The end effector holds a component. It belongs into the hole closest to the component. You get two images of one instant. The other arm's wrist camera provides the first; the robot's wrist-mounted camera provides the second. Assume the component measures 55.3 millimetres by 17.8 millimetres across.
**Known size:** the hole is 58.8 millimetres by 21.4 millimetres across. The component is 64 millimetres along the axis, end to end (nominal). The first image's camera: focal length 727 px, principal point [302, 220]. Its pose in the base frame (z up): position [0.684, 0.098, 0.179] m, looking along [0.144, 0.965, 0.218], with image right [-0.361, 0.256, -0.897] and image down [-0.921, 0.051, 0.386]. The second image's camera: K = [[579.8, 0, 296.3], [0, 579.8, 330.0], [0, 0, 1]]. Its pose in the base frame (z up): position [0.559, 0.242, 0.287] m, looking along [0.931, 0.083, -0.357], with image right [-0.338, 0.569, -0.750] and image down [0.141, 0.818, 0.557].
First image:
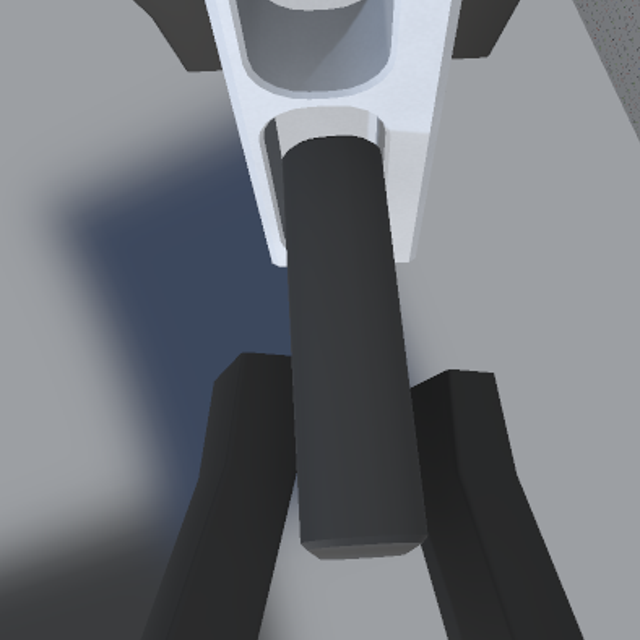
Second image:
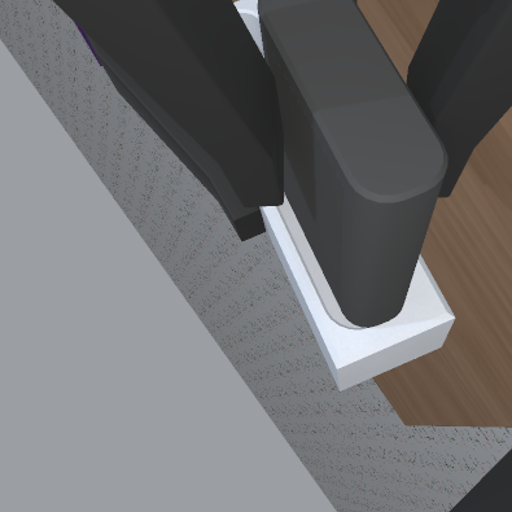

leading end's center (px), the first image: [334, 208]
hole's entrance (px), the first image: [328, 195]
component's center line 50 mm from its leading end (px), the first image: [356, 463]
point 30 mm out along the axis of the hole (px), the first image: [332, 339]
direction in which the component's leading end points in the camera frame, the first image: [-0.05, -0.89, 0.45]
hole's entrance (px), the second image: [332, 233]
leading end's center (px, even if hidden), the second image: [341, 240]
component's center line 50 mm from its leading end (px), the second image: [344, 124]
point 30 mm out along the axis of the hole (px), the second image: [327, 175]
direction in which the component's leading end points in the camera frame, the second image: [0.06, 0.33, 0.94]
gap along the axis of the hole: 1.1 mm
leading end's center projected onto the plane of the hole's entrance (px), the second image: [341, 242]
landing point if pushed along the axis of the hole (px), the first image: [334, 203]

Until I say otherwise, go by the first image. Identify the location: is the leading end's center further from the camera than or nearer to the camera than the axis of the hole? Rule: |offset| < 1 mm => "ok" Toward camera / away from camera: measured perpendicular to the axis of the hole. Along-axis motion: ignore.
further

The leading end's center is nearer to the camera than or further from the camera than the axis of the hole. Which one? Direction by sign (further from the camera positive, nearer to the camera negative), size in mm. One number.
3.5

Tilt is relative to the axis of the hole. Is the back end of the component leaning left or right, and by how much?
Right, 3°

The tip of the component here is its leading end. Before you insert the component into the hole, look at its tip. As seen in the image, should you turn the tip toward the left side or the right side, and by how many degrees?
The right side, 3 degrees

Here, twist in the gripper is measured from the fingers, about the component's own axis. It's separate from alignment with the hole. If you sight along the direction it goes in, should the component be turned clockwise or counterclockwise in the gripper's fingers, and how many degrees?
Clockwise, 23 degrees

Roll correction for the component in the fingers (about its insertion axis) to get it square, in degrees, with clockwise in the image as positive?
23°

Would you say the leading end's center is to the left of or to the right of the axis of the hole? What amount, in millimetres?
right, 1.2 mm

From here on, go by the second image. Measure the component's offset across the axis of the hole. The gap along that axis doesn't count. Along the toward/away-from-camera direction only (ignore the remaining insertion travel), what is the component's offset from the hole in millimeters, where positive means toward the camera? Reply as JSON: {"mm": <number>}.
{"mm": 3.0}
